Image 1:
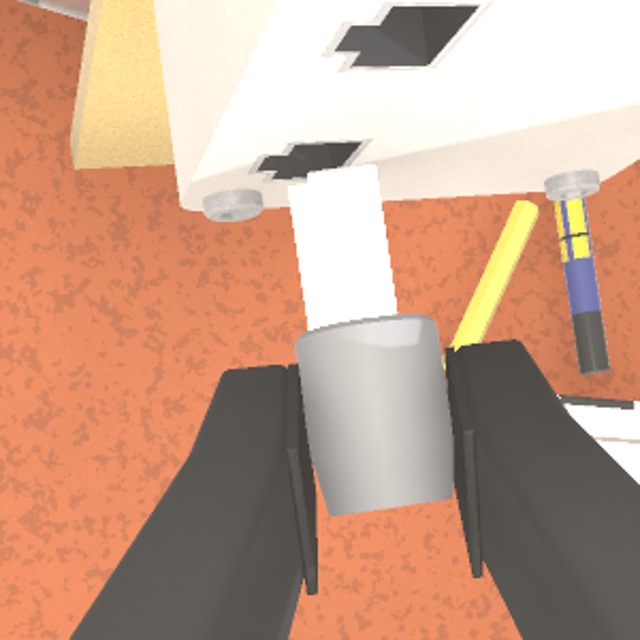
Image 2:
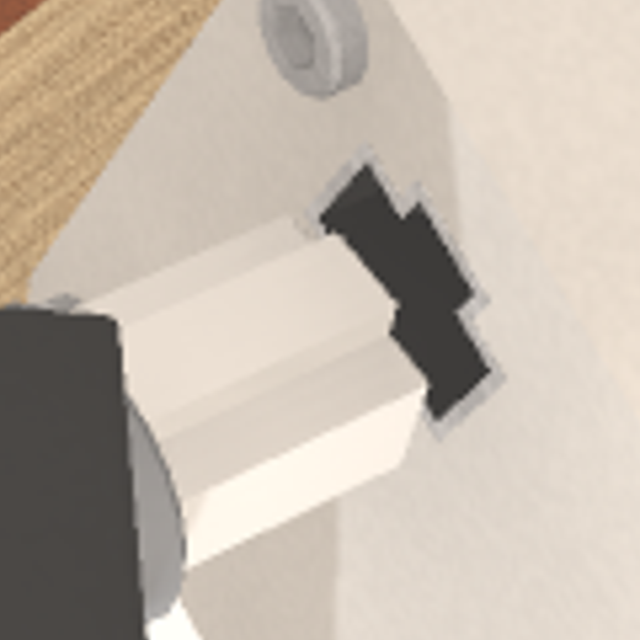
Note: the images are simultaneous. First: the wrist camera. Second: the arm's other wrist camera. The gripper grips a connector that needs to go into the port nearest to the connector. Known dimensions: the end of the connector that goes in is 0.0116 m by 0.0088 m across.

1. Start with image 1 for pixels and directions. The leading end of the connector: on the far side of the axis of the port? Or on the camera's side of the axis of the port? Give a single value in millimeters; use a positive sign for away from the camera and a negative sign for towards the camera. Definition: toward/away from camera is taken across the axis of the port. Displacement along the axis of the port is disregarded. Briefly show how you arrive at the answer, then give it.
Image 1: leading end at (343, 182), port at (315, 161)
Image 2: leading end at (348, 337), port at (402, 293)
Let g be the gap along the axis, d the offset away from image 1's camera, and s the offset to the right in image 1
s ≈ 2.5 mm
In image 1 it looks 2.4 mm out along the axis: 0.96 g + 0.27 d = 2.4
In image 2 it looks 0.9 mm across the axis (down is positive): -0.88 d + 0.47 s = 0.9
Solving: g = 2.4 mm, d = 0.3 mm
=> 0.3
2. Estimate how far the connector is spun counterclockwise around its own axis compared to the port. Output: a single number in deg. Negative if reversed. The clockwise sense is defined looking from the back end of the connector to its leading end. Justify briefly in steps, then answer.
Across its leading end, its midline runs from (300, 188) to (386, 175)
Matched to the port, that would run from (301, 185) to (384, 179)
So it's rolled about 17° counterclockwise
=> 17
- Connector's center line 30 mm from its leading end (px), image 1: (386, 477)
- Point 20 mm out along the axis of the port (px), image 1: (341, 358)
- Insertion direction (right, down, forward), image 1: [-0.13, -0.99, 0.00]
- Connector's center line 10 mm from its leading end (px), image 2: (180, 415)
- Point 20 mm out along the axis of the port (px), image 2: (56, 447)
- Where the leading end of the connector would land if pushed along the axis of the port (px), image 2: (387, 319)
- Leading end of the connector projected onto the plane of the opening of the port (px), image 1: (340, 158)
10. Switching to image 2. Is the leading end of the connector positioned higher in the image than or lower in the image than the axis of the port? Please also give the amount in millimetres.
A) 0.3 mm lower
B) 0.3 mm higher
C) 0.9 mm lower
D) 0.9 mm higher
C
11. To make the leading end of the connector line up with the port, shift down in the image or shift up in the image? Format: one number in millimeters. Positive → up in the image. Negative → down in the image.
0.9
